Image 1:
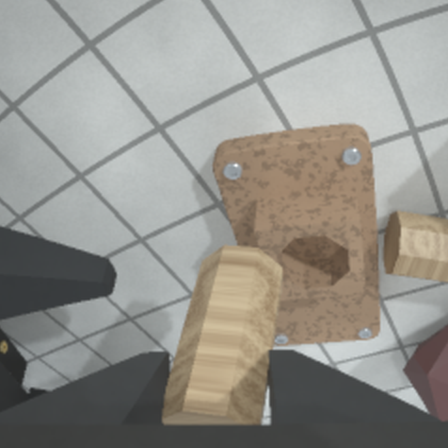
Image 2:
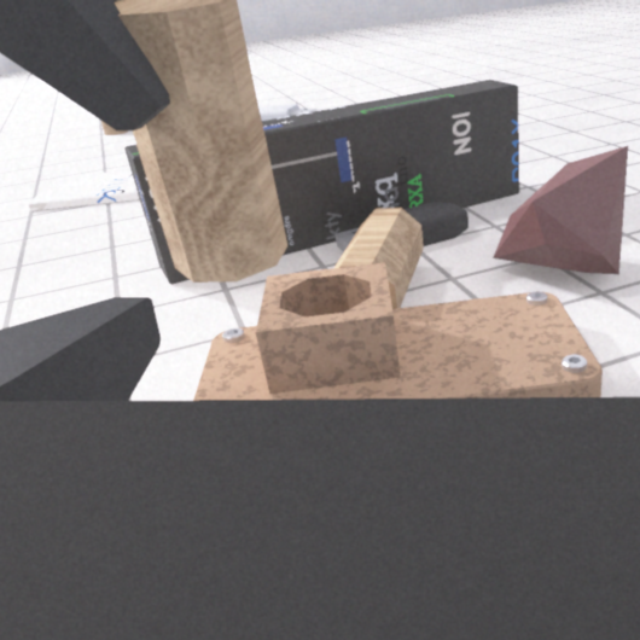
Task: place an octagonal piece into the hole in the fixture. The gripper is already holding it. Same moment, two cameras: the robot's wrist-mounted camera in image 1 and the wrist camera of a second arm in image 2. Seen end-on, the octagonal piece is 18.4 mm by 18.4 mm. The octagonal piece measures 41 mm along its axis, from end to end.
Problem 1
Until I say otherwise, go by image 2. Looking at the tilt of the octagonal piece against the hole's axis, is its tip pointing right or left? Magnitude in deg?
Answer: 0.7° right

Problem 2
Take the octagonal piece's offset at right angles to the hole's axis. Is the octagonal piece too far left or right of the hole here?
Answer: left

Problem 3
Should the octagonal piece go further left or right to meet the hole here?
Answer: right

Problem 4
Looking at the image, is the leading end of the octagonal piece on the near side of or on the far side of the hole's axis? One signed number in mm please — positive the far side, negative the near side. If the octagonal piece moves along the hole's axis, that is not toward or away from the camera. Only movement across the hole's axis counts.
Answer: -13.1

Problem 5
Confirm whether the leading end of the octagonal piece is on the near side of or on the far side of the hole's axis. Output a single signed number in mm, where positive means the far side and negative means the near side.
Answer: -13.1

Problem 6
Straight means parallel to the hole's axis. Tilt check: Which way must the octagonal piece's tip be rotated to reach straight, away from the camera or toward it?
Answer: The tip must be rotated 4.5° toward the camera.
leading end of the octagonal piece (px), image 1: [242, 275]
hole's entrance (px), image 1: [313, 263]
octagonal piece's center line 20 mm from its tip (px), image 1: [227, 344]
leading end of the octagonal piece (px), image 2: [232, 256]
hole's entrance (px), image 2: [325, 294]
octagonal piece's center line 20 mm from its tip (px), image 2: [203, 146]
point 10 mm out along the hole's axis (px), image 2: [318, 250]
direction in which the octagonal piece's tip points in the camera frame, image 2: [0.07, 0.81, 0.58]
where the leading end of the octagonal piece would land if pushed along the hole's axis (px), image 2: [251, 337]
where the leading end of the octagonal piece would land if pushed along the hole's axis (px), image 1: [247, 230]
